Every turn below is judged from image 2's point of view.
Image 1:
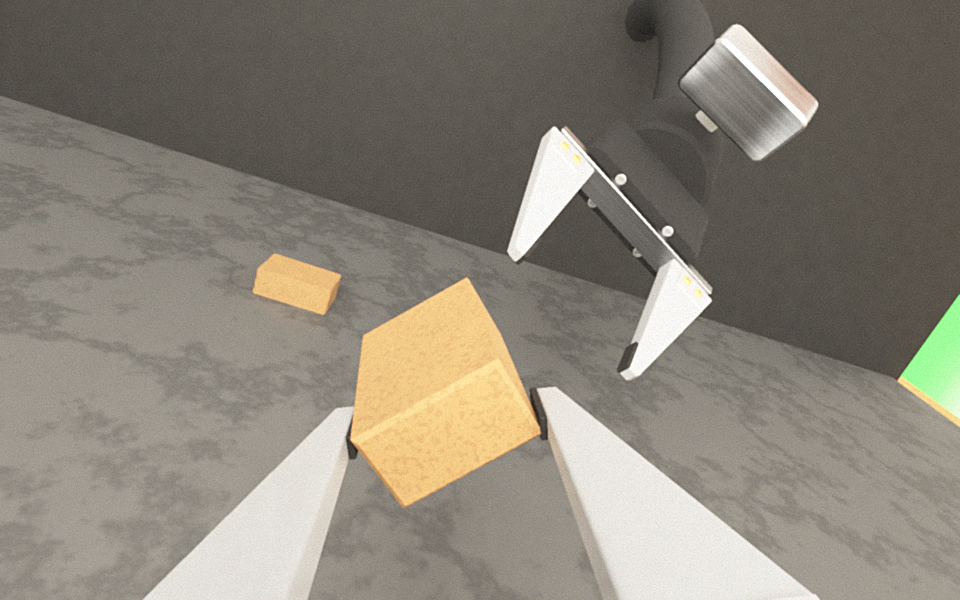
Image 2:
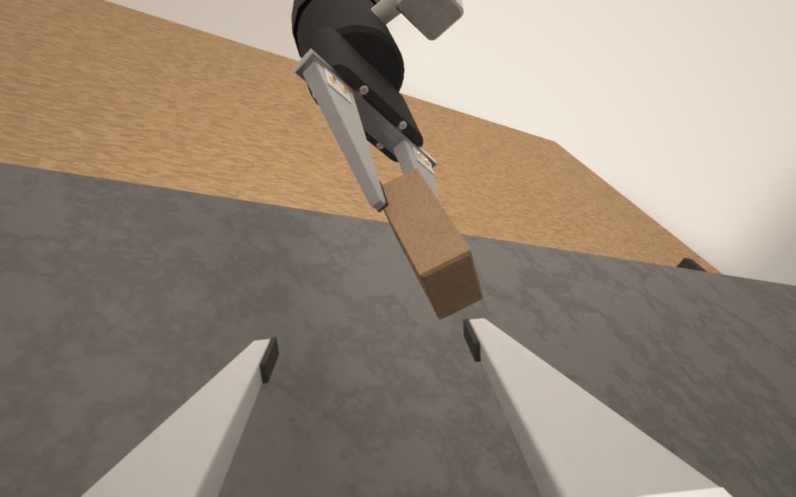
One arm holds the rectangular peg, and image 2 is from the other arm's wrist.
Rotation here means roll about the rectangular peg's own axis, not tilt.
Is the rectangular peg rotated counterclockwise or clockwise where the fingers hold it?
clockwise
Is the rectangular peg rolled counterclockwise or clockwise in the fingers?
clockwise
